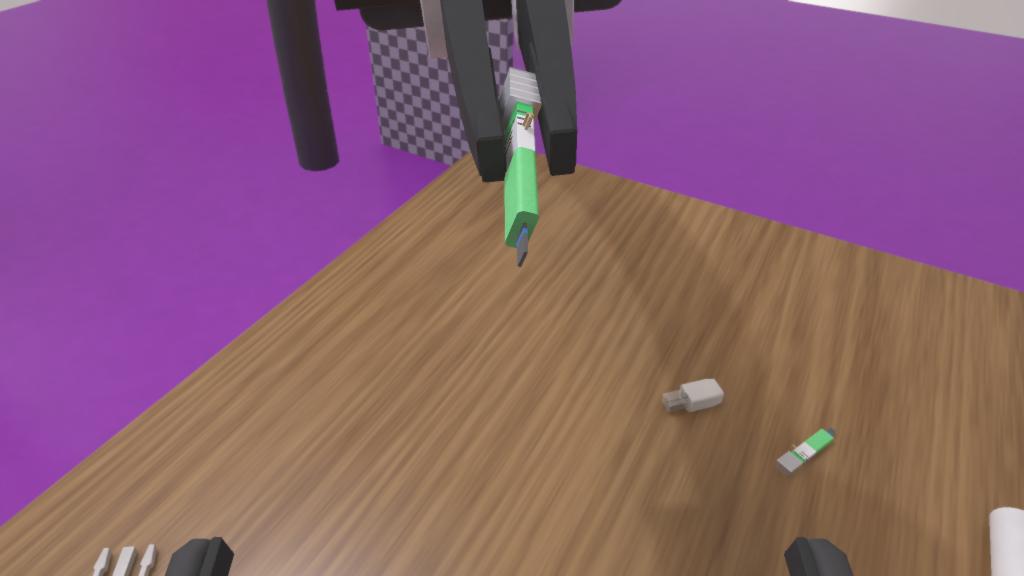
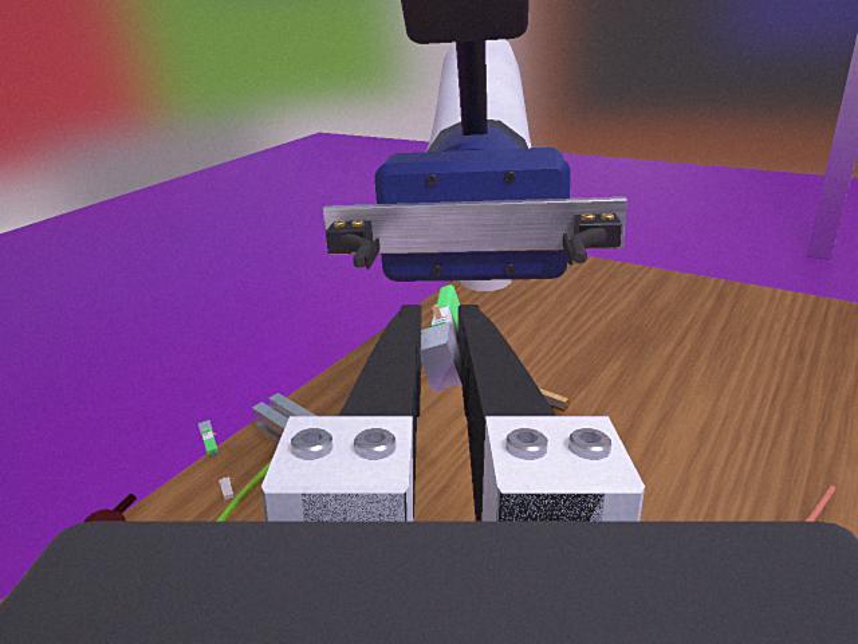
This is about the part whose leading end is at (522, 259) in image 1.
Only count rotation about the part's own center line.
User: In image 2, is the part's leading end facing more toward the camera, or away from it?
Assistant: away

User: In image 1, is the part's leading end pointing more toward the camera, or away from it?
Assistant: toward

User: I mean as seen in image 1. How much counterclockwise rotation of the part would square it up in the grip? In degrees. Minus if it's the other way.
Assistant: 20

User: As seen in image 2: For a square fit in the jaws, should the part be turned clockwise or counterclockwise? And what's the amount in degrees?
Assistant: 20° clockwise
